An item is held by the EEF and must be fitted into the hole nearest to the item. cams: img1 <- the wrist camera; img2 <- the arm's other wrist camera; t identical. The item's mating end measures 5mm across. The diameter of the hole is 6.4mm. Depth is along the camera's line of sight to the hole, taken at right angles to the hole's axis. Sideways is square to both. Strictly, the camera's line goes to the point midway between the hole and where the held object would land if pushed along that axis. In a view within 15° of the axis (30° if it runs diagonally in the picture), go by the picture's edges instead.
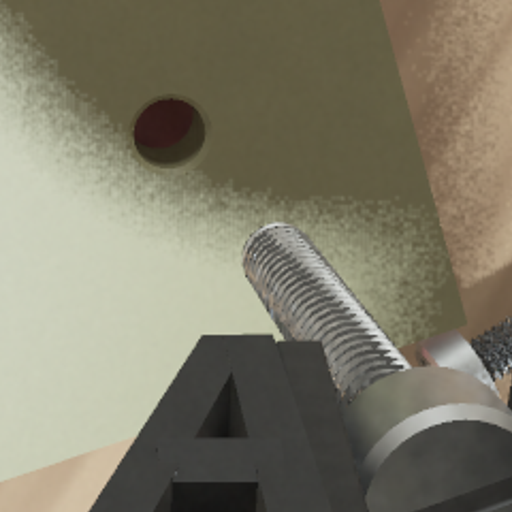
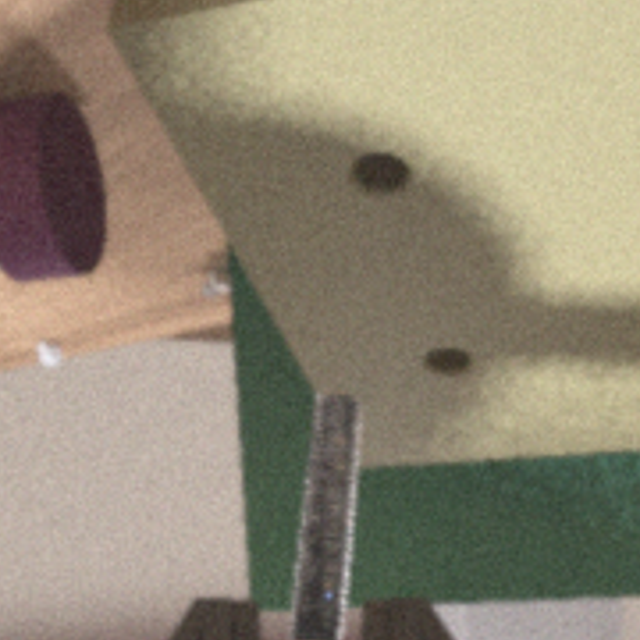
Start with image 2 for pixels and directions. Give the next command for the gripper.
Move the item 2.6 mm to the right. Then push it straight in.
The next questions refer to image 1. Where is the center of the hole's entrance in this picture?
x=170, y=135
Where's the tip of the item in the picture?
x=276, y=256
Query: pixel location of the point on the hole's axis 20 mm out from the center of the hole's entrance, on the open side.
x=212, y=211
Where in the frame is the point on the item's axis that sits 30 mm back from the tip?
x=446, y=495
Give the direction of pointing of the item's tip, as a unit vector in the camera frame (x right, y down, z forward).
[-0.12, -0.16, 0.98]
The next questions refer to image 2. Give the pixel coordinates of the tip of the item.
x=339, y=403
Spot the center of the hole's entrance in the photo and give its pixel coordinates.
x=380, y=175
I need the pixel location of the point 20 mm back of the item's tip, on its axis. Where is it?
x=320, y=588
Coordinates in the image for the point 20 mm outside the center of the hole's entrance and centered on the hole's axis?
x=370, y=327
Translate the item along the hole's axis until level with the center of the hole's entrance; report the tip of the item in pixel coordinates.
x=357, y=174
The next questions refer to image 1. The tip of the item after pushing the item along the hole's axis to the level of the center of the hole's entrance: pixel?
x=199, y=134
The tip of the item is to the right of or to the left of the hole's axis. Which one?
right
